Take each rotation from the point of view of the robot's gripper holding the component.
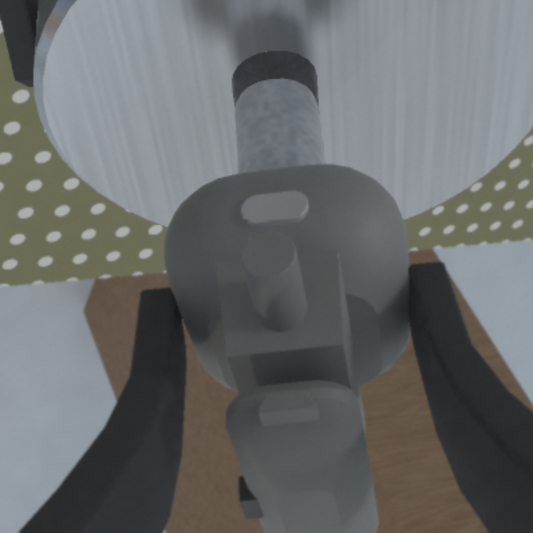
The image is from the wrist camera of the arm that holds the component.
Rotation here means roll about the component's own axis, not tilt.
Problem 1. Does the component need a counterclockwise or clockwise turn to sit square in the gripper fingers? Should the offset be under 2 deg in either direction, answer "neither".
clockwise

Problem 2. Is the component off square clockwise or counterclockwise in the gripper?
counterclockwise

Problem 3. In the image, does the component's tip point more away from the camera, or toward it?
away
